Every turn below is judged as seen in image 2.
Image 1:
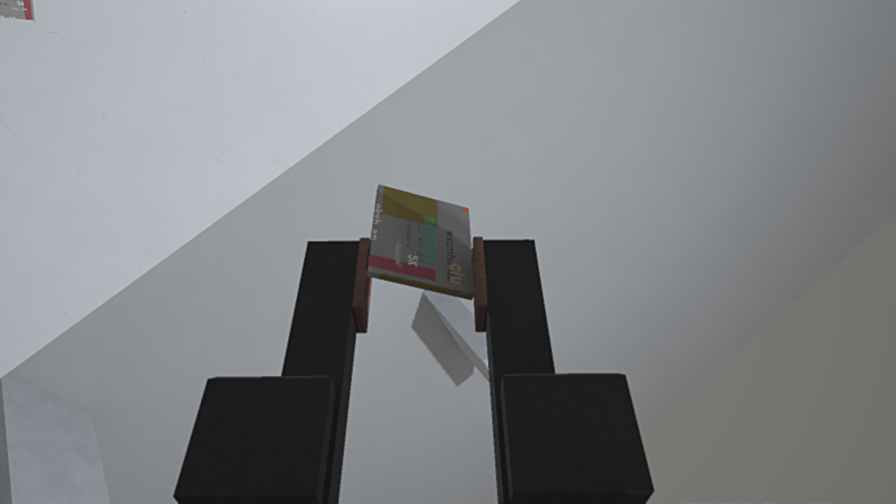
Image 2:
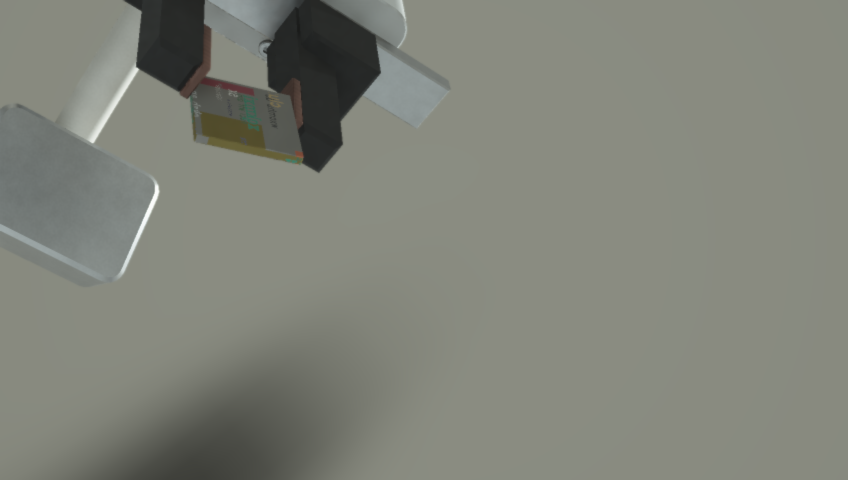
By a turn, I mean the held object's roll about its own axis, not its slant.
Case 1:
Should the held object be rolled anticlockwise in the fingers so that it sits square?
No
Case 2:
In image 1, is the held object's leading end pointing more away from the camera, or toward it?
Away
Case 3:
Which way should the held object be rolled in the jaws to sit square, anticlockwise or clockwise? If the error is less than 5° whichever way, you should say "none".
Clockwise
